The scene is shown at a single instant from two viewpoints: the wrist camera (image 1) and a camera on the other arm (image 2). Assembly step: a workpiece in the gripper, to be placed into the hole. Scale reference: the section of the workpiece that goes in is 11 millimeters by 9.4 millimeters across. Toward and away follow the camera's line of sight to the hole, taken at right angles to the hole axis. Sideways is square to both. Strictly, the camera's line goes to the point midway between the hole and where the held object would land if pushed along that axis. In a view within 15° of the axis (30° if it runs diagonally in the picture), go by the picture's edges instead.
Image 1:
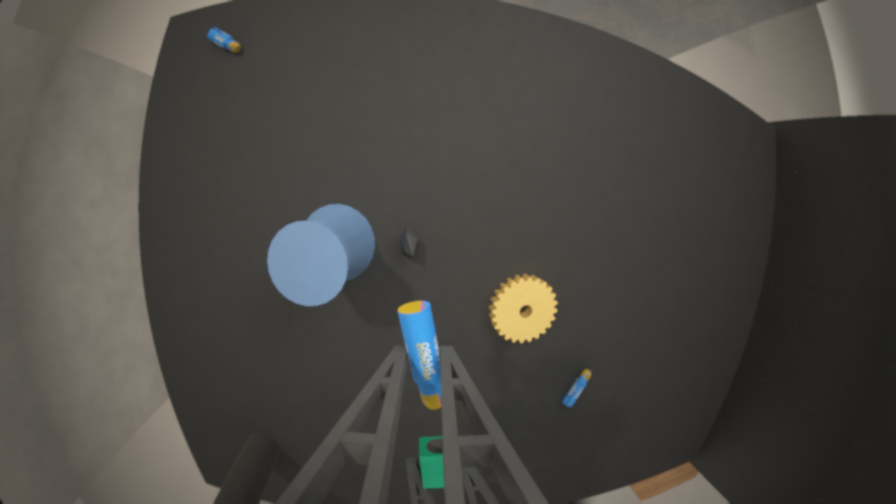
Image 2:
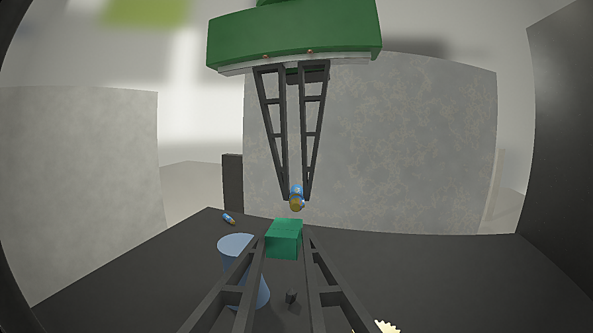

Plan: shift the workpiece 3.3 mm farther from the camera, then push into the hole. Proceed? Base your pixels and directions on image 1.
No. Tilt the workpiece's rear end 8° right, pivoting on its tip. Then make that move, and slide it straight in.
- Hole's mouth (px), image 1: (437,445)
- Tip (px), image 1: (435,404)
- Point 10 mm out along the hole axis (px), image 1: (436,430)
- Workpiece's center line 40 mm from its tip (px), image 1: (415,314)
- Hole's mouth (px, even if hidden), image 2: (289,228)
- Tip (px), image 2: (296,207)
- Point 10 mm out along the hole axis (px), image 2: (292,221)
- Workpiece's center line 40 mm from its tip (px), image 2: (296,191)
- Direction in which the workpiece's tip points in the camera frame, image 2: [0.00, 0.16, -0.99]
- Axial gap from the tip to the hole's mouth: 27.1 mm
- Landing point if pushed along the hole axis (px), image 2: (289,223)
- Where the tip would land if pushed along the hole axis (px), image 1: (437,450)
